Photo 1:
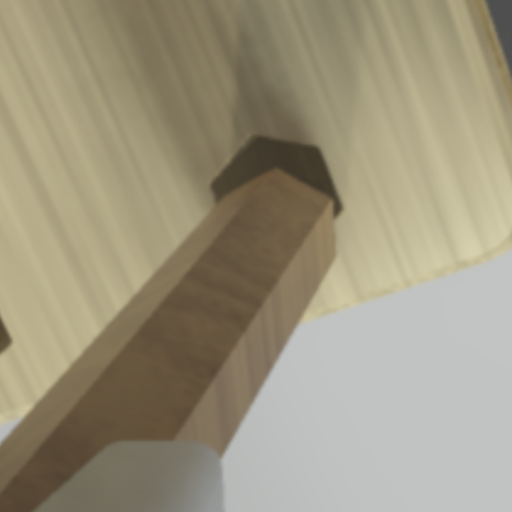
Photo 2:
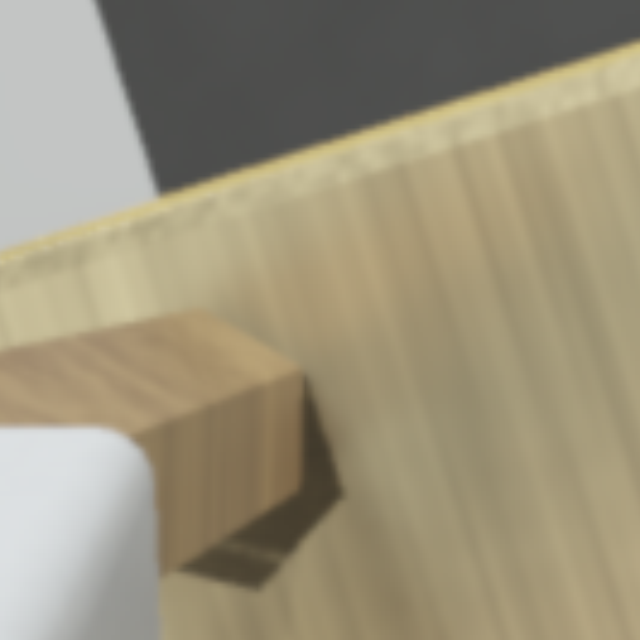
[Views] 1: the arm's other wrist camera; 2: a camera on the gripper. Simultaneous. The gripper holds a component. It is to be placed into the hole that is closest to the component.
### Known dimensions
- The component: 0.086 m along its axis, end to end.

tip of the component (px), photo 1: [280, 226]
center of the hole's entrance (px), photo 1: [276, 196]
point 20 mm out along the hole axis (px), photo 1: [244, 240]
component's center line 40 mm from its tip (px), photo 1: [162, 389]
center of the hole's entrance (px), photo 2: [221, 468]
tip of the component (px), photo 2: [196, 428]
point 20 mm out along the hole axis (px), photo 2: [100, 552]
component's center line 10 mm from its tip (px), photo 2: [155, 445]
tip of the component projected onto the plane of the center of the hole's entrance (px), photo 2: [210, 419]
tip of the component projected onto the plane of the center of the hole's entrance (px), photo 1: [284, 221]
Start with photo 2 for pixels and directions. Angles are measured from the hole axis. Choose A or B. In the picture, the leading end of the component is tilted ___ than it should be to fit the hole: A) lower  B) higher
A
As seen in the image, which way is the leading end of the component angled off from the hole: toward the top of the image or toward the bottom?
bottom
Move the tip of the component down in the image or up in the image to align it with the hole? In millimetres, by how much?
down, 3.3 mm
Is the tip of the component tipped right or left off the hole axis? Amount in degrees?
left, 6 degrees
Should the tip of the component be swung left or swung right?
It should be swung right.
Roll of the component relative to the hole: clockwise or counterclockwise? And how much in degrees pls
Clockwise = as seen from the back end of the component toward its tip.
clockwise, 18 degrees
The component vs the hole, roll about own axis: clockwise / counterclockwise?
clockwise
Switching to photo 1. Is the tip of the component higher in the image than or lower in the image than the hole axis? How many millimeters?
lower, 3.3 mm
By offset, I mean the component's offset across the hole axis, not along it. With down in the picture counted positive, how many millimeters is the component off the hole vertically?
3.3 mm
